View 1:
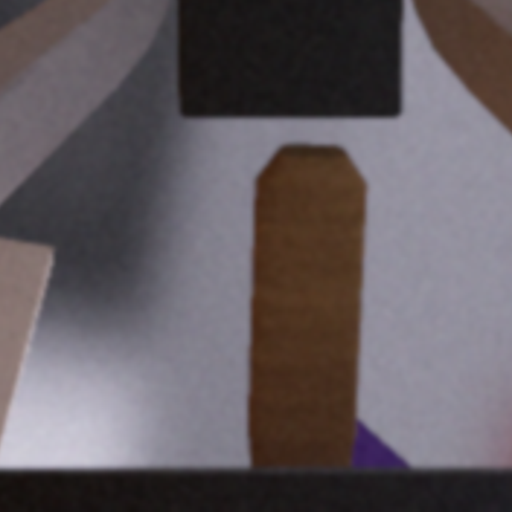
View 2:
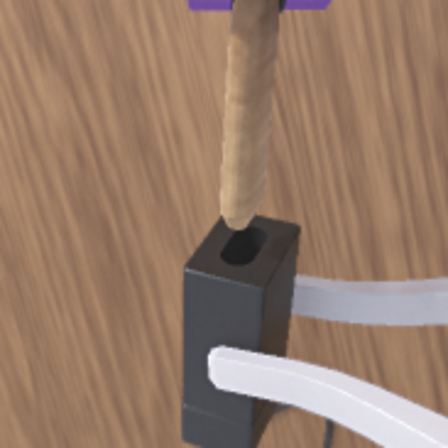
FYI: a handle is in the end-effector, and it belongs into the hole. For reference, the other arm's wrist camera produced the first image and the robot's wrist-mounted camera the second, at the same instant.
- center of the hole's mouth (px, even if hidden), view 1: (290, 89)
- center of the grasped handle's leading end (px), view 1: (312, 150)
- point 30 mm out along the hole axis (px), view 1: (290, 327)
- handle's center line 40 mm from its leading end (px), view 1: (300, 457)
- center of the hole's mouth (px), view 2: (244, 245)
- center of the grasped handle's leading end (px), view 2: (241, 219)
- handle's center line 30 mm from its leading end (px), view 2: (252, 66)
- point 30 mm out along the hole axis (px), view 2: (253, 104)
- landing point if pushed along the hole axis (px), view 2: (239, 252)
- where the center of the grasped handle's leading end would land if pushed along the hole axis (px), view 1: (312, 89)
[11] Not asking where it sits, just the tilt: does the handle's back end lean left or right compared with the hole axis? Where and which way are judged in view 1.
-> left
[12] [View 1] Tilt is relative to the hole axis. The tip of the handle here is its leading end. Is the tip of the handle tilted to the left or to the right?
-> The tip is tilted to the right.
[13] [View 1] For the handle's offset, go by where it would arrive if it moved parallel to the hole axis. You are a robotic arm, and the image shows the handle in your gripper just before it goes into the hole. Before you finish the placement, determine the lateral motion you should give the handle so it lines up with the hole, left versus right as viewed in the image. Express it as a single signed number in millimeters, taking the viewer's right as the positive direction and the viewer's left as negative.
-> -3 mm
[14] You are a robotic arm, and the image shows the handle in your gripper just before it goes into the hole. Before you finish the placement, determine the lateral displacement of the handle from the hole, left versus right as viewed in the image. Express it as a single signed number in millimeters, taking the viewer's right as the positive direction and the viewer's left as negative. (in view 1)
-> +3 mm
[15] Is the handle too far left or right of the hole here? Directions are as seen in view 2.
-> left
